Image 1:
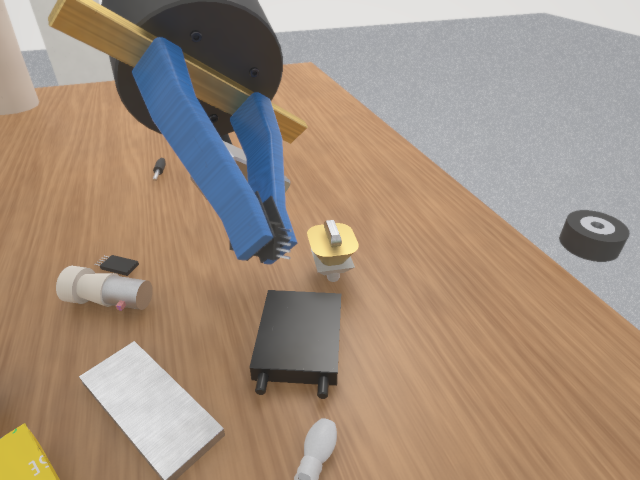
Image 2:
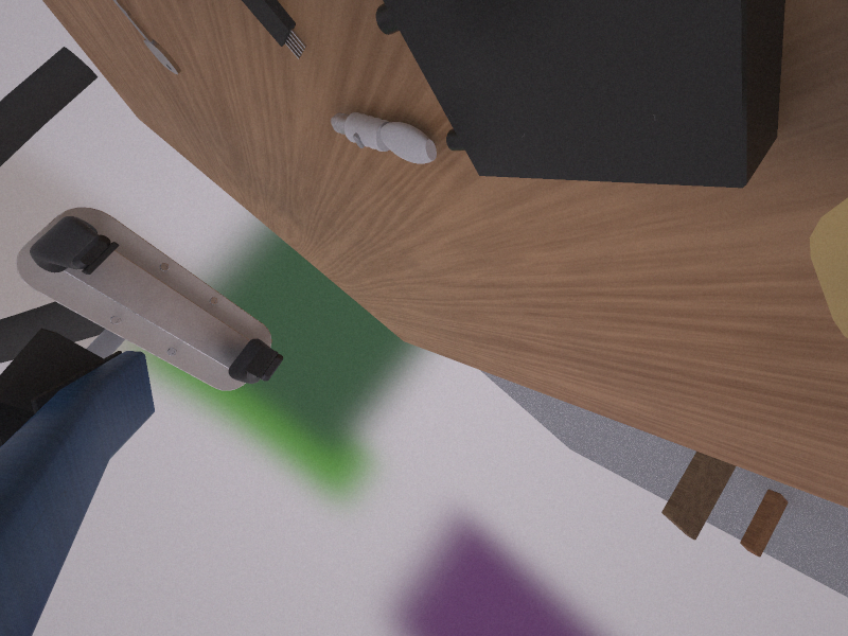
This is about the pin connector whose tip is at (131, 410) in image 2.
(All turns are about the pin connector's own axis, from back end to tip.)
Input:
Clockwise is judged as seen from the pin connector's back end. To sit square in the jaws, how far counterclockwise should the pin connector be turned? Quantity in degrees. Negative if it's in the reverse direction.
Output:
16
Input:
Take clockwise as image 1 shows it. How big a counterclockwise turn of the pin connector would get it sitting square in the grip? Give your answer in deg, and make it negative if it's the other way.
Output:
-16
